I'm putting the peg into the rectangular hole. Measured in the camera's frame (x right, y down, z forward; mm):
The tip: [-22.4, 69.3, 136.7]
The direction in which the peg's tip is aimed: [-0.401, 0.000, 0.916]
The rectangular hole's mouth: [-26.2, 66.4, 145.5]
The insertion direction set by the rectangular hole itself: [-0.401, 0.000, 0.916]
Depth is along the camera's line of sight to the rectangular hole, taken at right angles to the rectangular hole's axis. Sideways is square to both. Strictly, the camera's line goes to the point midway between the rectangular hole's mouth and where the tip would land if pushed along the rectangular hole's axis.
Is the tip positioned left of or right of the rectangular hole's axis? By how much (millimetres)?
Left, 1.4 mm
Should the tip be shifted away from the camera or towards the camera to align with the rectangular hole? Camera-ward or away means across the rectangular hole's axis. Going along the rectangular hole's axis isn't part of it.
Towards
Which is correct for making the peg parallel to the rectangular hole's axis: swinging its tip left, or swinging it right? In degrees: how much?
0°
